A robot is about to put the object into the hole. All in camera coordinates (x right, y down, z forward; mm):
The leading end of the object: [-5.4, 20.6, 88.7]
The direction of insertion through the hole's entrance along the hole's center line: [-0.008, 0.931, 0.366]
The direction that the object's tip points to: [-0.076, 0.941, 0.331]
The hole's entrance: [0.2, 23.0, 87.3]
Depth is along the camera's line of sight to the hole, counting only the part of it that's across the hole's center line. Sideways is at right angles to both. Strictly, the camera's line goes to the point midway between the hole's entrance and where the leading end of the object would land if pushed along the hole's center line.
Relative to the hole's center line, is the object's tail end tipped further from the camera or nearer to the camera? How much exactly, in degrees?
Further, 2 degrees
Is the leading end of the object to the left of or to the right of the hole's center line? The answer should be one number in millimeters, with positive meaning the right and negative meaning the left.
-5.5
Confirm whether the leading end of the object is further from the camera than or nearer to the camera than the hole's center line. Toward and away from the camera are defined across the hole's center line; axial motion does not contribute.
Further
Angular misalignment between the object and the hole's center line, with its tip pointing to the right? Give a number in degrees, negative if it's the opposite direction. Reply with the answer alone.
-4
